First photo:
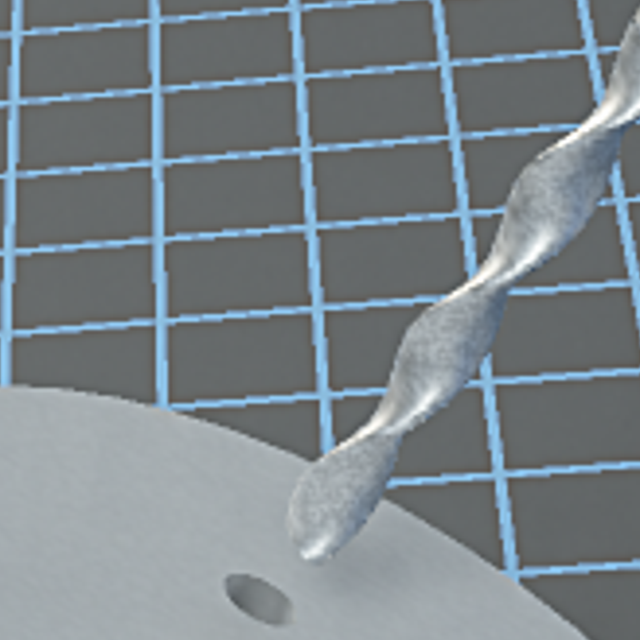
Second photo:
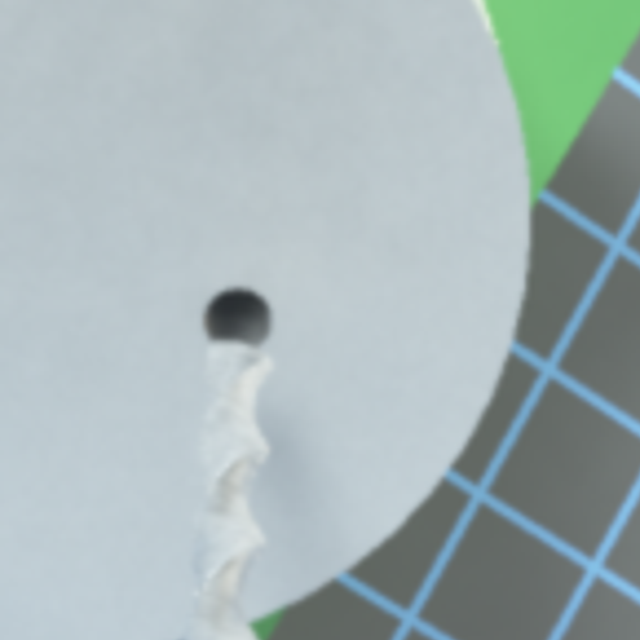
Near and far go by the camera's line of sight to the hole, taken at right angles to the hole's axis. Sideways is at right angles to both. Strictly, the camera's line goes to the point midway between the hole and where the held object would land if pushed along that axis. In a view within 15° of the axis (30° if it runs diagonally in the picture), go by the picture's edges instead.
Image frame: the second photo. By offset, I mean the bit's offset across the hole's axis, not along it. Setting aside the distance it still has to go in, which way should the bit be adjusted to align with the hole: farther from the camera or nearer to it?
Nearer

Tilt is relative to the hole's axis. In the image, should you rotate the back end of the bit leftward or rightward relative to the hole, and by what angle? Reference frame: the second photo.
Rightward, 2°

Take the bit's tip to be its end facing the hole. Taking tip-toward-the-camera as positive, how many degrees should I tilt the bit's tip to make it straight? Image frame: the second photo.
-5 degrees

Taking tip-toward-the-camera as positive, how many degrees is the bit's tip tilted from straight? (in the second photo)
5 degrees
